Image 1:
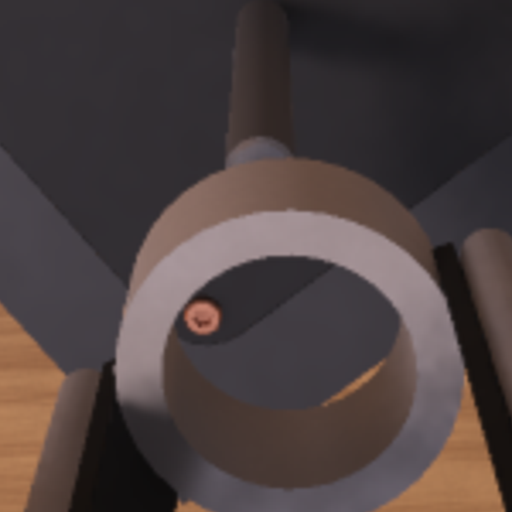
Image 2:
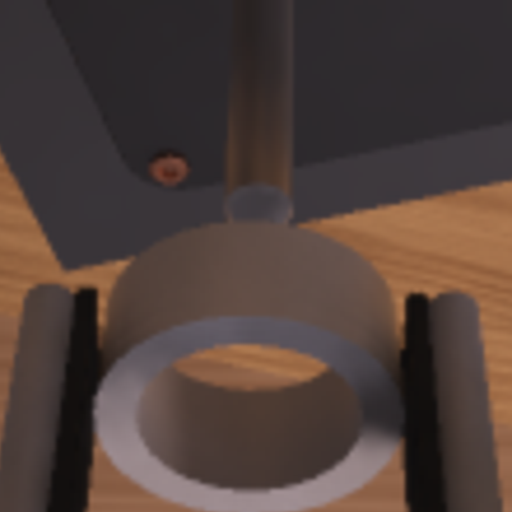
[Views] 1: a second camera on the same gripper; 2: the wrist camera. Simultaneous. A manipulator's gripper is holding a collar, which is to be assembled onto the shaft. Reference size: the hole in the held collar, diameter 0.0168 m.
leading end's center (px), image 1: (286, 305)
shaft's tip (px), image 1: (260, 173)
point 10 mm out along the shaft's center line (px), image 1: (260, 227)
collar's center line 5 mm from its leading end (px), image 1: (288, 342)
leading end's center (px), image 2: (251, 320)
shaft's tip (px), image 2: (258, 212)
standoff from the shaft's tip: 15 mm
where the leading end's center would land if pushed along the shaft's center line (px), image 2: (254, 177)
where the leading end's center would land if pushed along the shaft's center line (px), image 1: (283, 216)

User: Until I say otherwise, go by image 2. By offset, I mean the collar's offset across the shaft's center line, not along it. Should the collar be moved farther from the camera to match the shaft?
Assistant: Yes

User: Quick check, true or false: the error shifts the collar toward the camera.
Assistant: True

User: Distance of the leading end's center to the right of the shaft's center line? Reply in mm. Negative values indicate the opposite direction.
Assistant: 0

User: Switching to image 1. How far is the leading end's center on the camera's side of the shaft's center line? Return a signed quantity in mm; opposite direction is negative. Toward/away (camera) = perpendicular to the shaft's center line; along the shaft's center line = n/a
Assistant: -4

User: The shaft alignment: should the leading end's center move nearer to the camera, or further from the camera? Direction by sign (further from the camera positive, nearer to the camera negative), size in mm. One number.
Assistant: -4
